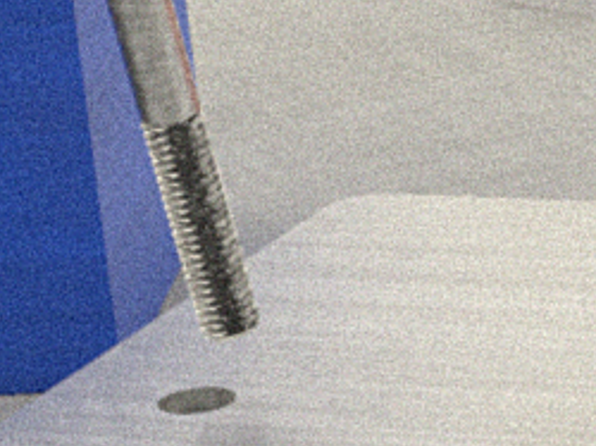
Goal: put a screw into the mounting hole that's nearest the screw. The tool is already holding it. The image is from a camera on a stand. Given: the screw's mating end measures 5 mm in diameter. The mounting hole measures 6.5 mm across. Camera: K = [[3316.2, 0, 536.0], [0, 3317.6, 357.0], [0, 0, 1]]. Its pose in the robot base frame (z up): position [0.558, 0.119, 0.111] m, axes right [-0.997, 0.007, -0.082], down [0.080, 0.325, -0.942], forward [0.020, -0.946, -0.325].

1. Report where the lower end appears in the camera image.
(231,327)

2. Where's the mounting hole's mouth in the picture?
(197,400)

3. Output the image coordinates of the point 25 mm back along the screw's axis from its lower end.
(152,47)

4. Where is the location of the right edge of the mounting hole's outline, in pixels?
(237,395)

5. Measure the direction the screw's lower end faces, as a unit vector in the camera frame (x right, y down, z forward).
[0.20, 0.85, 0.49]

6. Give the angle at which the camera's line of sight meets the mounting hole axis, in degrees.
71 deg

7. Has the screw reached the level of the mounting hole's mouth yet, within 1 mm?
No

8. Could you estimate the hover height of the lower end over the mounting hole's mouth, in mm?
5.8 mm

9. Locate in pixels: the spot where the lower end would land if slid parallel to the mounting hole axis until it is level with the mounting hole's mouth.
(239,394)

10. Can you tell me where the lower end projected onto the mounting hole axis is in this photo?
(188,332)

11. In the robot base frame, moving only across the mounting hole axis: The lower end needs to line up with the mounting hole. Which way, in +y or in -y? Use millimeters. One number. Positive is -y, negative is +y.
-0.5

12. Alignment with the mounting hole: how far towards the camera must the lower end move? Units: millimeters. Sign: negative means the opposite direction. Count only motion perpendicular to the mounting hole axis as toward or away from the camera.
0.1

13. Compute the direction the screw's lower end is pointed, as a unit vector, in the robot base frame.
[-0.12, -0.19, -0.98]

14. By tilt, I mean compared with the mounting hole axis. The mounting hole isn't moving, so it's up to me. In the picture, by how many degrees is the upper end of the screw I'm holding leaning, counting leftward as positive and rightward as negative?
8°

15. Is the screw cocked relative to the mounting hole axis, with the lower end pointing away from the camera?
Yes

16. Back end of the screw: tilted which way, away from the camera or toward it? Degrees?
Toward the camera, 10°
